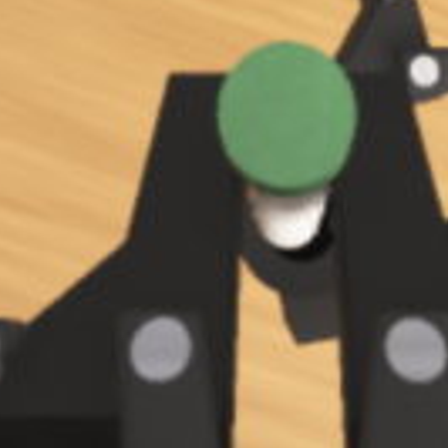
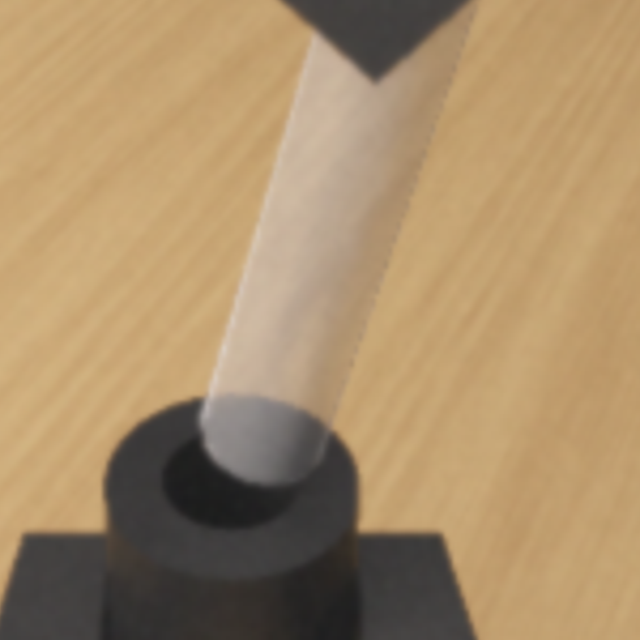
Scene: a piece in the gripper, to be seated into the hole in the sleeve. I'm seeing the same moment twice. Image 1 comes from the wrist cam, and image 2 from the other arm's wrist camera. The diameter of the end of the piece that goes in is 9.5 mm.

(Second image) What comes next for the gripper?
Swing the piece's tail end 14° left, pivoting on its leading end. Shift the piece 2.1 mm left and 1.7 mm to the near side. Then guide it straight in.
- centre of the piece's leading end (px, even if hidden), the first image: (287, 209)
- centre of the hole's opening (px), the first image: (301, 220)
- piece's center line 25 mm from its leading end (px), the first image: (287, 185)
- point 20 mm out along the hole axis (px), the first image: (310, 246)
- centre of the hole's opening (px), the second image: (231, 477)
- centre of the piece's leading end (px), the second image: (259, 443)
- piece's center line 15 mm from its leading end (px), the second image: (310, 284)
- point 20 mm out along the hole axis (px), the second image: (230, 253)
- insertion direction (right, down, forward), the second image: [0.01, 0.92, 0.39]
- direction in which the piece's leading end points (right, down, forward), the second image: [-0.23, 0.89, 0.40]
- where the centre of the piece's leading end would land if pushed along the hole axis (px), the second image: (259, 462)
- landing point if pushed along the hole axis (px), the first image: (286, 207)
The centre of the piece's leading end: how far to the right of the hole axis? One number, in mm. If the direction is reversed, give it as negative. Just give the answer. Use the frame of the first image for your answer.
-2.1
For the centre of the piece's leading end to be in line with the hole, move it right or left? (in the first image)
right
